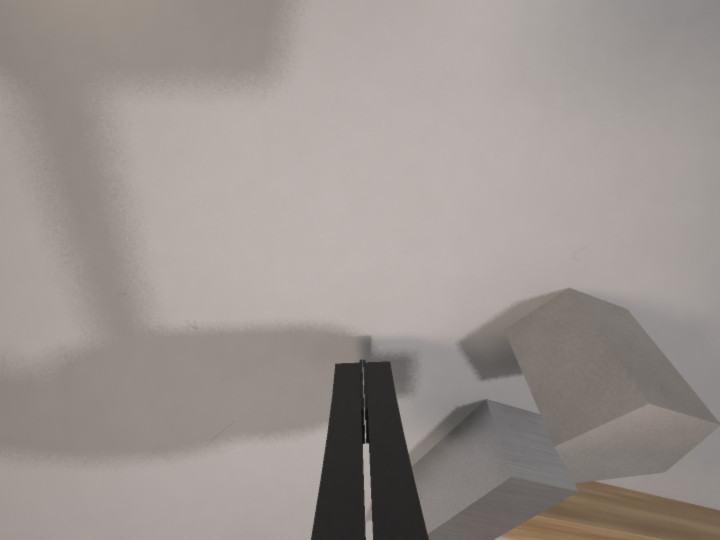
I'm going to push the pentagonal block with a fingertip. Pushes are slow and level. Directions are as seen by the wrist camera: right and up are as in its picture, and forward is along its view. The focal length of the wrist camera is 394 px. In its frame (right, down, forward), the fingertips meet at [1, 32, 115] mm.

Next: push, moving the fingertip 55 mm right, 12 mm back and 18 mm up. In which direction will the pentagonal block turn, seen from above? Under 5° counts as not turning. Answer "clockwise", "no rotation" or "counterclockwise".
clockwise

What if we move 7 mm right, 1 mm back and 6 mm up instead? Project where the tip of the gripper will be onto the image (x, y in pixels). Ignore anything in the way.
[387, 358]

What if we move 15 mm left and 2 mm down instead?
[311, 385]
